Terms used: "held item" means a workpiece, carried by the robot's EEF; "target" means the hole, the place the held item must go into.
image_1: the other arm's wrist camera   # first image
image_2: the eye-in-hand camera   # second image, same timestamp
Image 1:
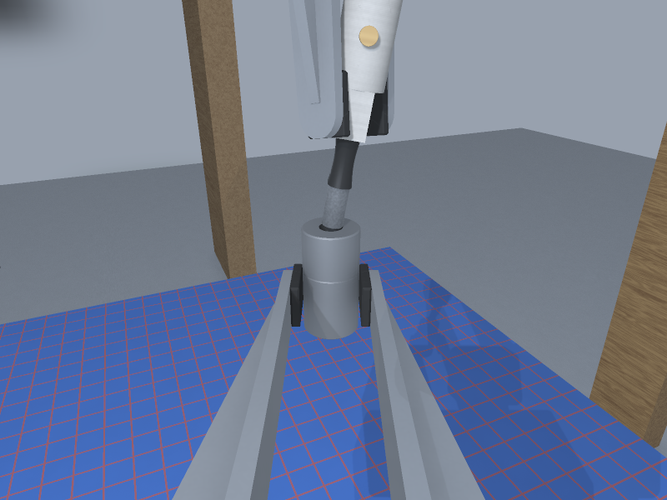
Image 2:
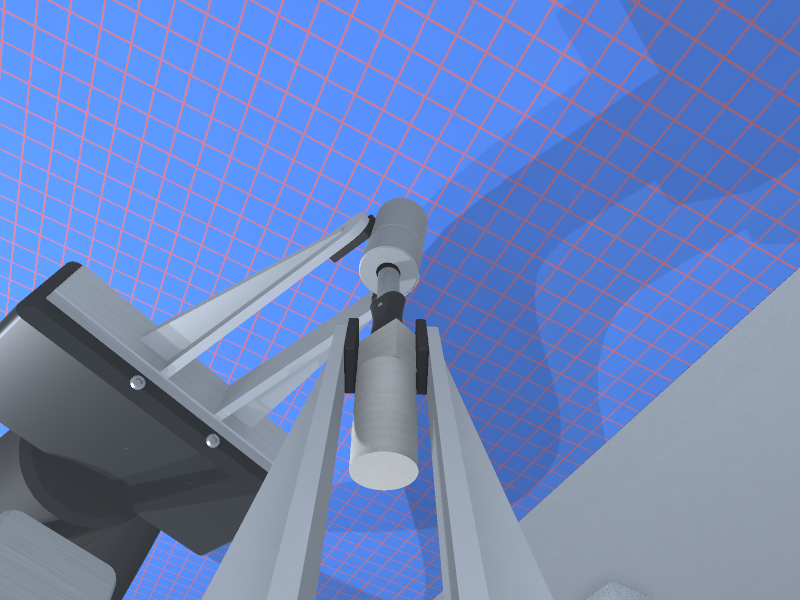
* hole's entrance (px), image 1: (330, 226)
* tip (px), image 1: (332, 224)
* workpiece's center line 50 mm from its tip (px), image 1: (368, 28)
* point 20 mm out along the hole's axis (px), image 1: (330, 155)
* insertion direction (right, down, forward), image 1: [0.00, 0.91, 0.42]
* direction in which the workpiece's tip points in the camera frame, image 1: [-0.17, 0.90, 0.41]
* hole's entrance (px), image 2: (388, 273)
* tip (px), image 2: (388, 275)
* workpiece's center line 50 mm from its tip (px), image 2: (384, 425)
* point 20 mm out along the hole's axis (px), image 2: (377, 315)
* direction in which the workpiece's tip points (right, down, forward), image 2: [0.00, -0.66, 0.76]
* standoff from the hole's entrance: 0.6 mm
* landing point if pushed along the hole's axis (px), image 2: (388, 274)
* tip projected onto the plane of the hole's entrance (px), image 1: (332, 226)

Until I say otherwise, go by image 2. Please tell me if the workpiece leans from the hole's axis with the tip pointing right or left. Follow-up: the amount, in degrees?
left, 8°

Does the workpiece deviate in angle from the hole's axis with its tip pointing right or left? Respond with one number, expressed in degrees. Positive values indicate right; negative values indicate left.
-8

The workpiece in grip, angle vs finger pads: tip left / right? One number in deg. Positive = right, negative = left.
0

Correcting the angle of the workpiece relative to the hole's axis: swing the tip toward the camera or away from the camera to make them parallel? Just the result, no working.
away

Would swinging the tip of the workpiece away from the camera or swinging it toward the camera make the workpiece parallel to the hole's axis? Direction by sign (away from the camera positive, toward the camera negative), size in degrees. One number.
5

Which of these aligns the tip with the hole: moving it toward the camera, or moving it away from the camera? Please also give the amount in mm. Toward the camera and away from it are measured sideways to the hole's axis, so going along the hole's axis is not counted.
toward, 0.2 mm
